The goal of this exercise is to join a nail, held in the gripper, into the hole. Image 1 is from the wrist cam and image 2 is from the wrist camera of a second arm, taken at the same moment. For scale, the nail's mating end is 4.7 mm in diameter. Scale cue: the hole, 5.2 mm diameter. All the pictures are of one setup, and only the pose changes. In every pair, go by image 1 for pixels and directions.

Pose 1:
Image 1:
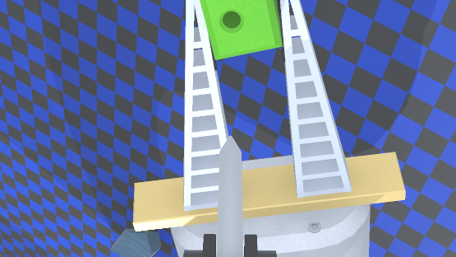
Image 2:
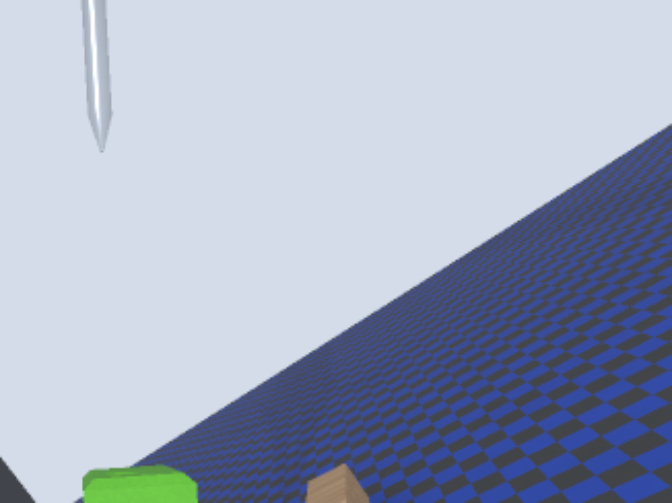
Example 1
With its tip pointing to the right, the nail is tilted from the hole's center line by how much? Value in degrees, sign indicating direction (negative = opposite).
0
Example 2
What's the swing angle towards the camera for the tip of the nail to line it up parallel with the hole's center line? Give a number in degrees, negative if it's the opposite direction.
0

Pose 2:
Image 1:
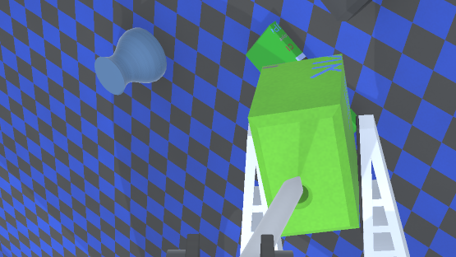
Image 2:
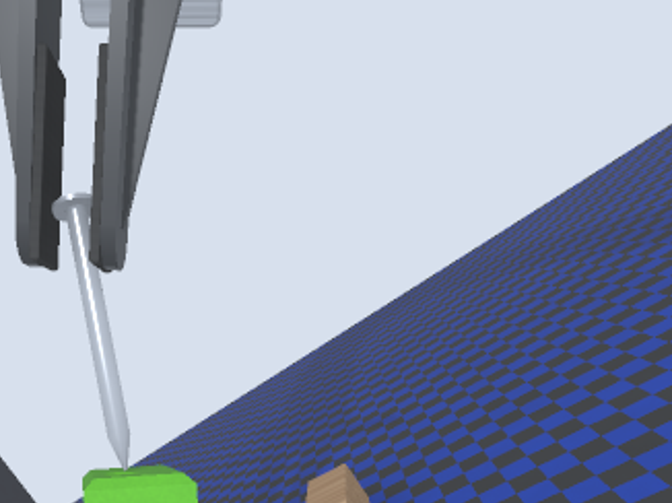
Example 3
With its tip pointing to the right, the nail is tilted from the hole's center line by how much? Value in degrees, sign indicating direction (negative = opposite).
9
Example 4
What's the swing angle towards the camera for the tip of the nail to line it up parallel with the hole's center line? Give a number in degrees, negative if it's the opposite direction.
6

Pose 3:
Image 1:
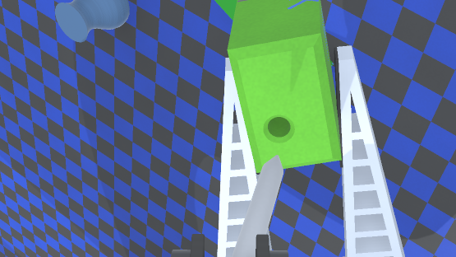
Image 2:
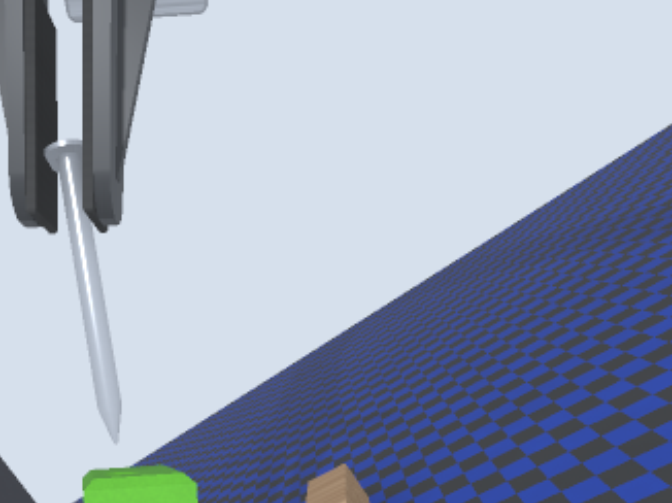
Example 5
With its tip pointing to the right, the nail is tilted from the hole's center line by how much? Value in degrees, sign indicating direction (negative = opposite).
7
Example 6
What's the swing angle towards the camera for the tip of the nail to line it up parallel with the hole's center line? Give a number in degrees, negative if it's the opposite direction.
4

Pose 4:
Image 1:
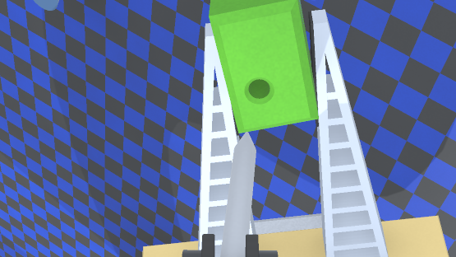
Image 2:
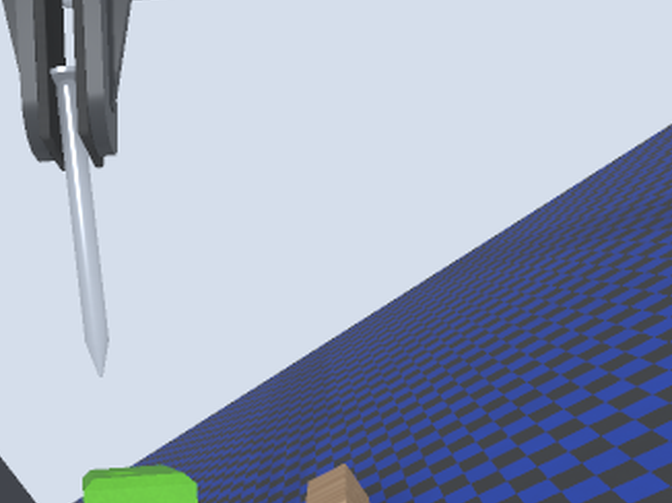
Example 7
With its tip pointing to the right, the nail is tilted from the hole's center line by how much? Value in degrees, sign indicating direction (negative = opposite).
3
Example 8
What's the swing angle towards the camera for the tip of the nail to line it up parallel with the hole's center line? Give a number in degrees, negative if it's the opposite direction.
-1

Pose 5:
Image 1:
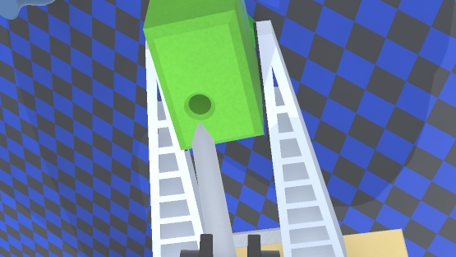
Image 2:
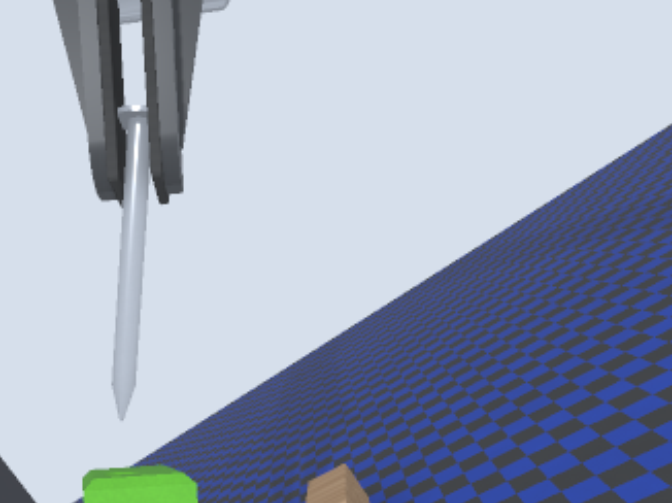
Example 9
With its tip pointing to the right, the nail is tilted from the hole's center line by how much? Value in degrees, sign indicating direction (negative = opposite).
-8
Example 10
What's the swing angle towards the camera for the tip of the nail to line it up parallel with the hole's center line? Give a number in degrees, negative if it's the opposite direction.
-4
